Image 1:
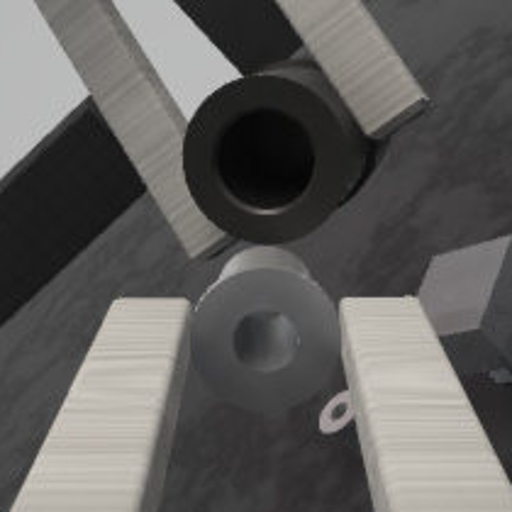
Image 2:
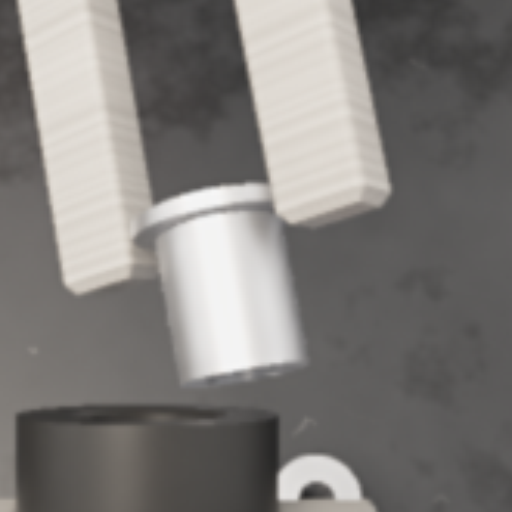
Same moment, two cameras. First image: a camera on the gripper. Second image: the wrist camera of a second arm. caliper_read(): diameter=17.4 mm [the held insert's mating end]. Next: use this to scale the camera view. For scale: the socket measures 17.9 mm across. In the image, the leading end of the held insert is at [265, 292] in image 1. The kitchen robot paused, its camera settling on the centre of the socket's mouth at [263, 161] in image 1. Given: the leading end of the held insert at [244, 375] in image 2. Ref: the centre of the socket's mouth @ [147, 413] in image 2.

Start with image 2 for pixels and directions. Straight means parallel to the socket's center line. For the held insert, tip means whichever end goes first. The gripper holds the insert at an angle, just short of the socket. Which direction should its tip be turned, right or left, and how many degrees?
Left, 10 degrees

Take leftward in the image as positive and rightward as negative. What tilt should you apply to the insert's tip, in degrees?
10°

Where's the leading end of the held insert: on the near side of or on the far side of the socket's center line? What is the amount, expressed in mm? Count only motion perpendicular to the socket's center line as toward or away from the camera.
19.7 mm to the far side

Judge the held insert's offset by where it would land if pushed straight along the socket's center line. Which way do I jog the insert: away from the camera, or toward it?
toward

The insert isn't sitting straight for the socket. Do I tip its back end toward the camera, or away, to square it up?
Toward

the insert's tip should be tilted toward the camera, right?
no

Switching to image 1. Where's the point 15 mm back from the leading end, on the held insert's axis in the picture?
[265, 323]

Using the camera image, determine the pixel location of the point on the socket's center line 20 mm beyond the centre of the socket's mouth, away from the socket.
[233, 180]

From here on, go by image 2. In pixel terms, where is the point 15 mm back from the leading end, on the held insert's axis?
[224, 266]

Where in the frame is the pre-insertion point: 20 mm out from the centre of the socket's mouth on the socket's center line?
[147, 241]

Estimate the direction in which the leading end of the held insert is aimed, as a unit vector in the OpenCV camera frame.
[0.17, 0.98, -0.14]

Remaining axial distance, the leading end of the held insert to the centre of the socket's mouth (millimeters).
3.6 mm

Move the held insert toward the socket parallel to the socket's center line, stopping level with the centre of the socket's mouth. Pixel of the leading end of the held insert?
[244, 402]

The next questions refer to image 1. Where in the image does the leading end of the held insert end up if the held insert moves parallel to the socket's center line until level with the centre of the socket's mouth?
[270, 287]

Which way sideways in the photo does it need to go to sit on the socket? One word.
left

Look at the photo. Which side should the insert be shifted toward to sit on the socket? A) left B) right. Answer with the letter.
A
